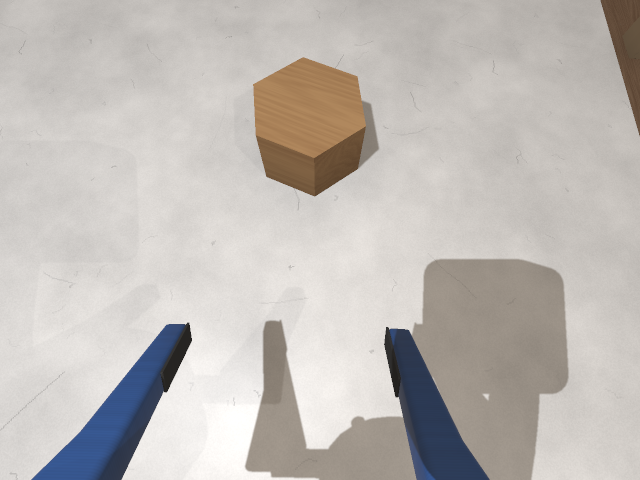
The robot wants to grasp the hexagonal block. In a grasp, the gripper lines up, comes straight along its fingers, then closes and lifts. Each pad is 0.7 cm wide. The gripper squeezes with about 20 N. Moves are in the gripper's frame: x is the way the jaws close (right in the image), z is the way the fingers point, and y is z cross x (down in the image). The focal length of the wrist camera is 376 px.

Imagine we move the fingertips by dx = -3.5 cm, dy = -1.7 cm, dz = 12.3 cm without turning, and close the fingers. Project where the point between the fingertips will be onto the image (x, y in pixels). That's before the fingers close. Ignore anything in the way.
(246, 177)

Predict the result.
A finger hits the hexagonal block on the way in.

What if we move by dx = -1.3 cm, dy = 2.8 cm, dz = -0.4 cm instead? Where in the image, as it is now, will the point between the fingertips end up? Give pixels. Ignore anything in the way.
(250, 407)

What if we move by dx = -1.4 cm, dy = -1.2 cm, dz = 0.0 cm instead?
(242, 300)

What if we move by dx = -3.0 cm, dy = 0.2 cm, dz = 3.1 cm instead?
(220, 286)

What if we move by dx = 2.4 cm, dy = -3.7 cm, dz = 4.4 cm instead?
(357, 184)
